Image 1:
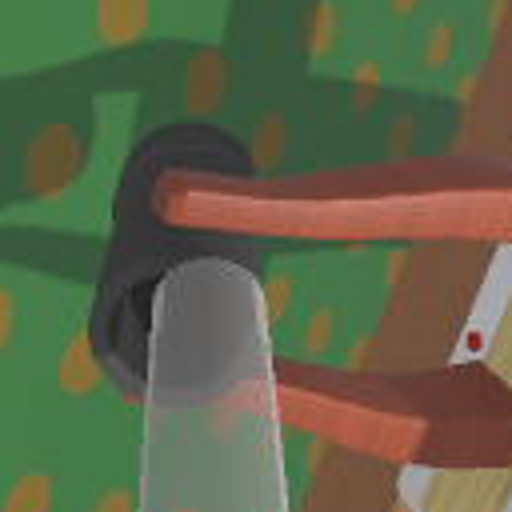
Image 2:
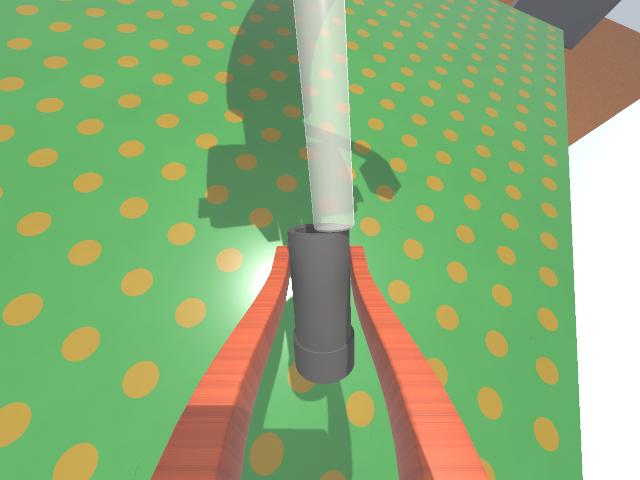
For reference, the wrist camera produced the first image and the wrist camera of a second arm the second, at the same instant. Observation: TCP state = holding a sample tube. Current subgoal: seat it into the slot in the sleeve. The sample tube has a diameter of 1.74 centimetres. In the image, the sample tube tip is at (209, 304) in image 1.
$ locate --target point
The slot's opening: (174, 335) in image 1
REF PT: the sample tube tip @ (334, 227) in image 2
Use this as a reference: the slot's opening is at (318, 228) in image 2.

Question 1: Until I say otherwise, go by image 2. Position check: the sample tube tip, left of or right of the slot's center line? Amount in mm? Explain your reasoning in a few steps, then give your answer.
Tip at (334, 227), slot at (318, 228)
Gap along the axis ≈ 0.6 mm
Pushed straight in, it lands at (334, 229)
Its miss has a component of 16.0 px right
Scale that way ≈ 2.27 px/mm
Offset = 16.0 / 2.27 = 7.0 mm
=> Right, 7.0 mm

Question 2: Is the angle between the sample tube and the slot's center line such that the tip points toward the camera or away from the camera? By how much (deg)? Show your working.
Tip at (334, 227)
50 mm back along its center line: (325, 97)
If it were straight, that would be at (329, 98)
The difference has a component of 1.9 px toward the camera
At about 0.99 px/mm, that's 1.9 / 0.99 = 1.9 mm
Its tail end leans asin(1.9 / 50) = 2° that way, so its tip points away from the camera
=> Away, 2 degrees

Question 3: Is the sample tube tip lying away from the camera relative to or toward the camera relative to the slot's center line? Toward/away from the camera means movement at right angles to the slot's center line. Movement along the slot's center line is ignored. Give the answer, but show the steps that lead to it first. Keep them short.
Image 2: tip at (334, 227), slot at (318, 228)
Image 1: tip at (209, 304), slot at (174, 335)
Let g be the gap along the axis, d the offset away from image 2's camera, and s the offset to the right in image 2
s ≈ 7.0 mm
In image 2 it looks -0.2 mm out along the axis: 0.98 g + 0.18 d - 0.01 s = -0.2
In image 1 it looks 4.9 mm across the axis (right is positive): -0.98 d + 0.18 s = 4.9
Solving: g = 0.5 mm, d = -3.7 mm
=> Toward

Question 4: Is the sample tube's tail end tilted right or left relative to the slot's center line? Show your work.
Tip at (334, 227)
50 mm back along its center line: (325, 97)
If it were straight, that would be at (329, 98)
The difference has a component of 4.5 px left
At about 2.66 px/mm, that's 4.5 / 2.66 = 1.7 mm
Its tail end leans asin(1.7 / 50) = 2° that way, so its tip points right
=> Left

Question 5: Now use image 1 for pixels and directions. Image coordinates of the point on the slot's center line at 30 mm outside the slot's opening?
(163, 440)

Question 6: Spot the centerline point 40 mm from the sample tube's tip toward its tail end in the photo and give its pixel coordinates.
(212, 461)

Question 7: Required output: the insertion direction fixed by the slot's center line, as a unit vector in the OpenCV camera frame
[-0.01, -0.62, 0.79]

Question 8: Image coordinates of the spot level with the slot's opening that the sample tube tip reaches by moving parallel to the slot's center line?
(209, 303)
